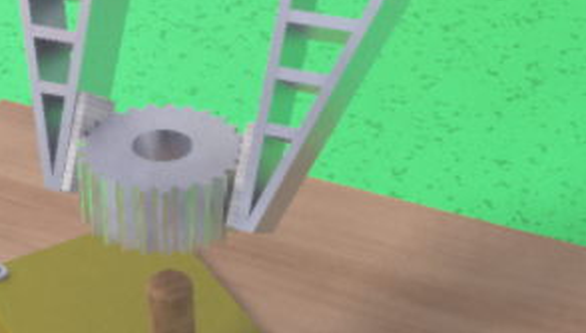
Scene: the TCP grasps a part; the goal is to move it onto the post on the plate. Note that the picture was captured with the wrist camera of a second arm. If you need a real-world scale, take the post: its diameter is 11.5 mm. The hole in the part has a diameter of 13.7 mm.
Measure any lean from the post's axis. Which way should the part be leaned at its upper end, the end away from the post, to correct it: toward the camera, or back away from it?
Toward the camera
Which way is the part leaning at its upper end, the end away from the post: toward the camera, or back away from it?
Back away from it
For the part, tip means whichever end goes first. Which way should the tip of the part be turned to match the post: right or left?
Right
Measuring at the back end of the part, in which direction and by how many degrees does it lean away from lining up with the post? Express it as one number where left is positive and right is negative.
-3°
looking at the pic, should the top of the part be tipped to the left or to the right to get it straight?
left
